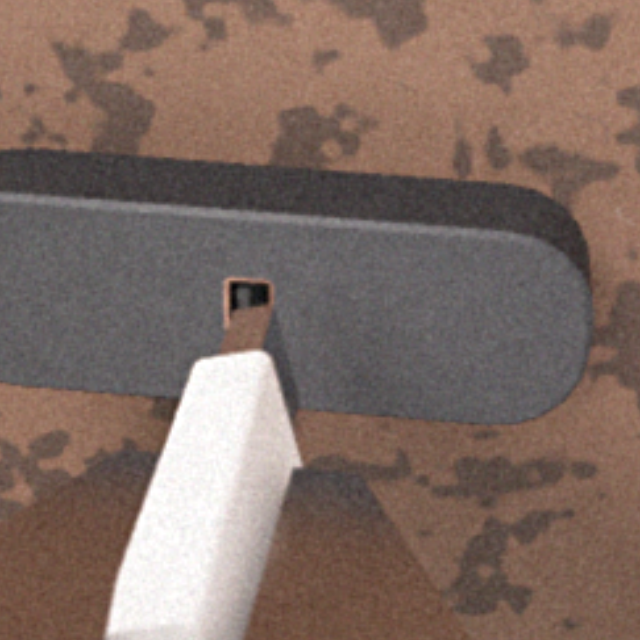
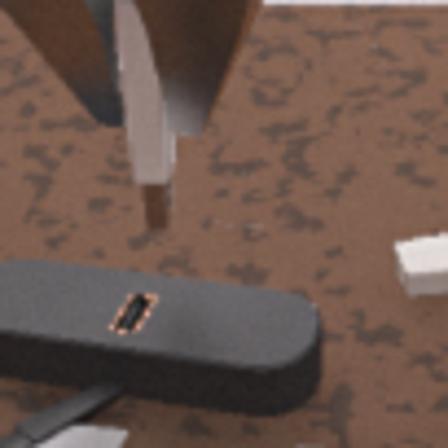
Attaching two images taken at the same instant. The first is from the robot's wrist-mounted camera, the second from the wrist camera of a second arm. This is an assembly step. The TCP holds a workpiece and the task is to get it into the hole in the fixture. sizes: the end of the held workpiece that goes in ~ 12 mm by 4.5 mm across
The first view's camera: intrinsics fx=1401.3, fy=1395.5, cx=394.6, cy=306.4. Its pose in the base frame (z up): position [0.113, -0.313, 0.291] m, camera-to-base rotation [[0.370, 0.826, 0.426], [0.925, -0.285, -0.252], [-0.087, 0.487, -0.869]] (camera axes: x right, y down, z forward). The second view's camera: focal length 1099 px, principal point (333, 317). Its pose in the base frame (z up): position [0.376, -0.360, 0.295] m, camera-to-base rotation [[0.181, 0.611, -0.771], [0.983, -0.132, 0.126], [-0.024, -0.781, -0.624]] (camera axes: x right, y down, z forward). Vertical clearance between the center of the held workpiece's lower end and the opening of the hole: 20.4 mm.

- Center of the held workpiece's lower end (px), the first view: (266, 355)
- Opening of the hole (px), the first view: (249, 326)
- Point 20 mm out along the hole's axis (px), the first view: (217, 418)
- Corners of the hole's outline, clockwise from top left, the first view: (227, 279), (270, 282), (270, 372), (229, 368)
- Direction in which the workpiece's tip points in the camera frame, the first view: [0.06, -0.47, 0.88]
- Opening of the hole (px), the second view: (134, 312)
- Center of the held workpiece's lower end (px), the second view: (160, 216)
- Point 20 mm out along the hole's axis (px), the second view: (121, 237)
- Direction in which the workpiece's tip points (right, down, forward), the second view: [-0.01, 0.79, 0.62]
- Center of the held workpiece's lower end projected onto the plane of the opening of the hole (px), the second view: (172, 292)
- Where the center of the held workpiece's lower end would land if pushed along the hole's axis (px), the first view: (295, 266)
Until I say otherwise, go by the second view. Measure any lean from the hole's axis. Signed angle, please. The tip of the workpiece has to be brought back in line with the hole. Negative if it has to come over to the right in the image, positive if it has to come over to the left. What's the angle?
-2°
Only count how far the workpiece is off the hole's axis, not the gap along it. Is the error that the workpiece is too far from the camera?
Yes
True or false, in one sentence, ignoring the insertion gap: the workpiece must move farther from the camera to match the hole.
False, it must not move farther from the camera.
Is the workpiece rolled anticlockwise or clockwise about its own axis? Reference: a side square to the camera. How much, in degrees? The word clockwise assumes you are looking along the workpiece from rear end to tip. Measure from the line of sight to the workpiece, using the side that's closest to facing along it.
Can't tell exactly from this view: probably between 25° clockwise and 7° anticlockwise. I'd look again from closer, or from another side.
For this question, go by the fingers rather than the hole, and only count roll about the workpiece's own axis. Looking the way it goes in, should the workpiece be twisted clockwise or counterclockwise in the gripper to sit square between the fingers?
It should be twisted clockwise in the gripper.
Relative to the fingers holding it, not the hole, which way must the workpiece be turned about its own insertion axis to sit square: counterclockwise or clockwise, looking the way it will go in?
Clockwise
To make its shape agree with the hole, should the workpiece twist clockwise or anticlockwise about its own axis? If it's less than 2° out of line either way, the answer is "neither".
Clockwise
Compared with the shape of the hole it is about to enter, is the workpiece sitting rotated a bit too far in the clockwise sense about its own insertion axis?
No
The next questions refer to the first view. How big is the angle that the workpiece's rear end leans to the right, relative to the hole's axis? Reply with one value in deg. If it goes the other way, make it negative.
1
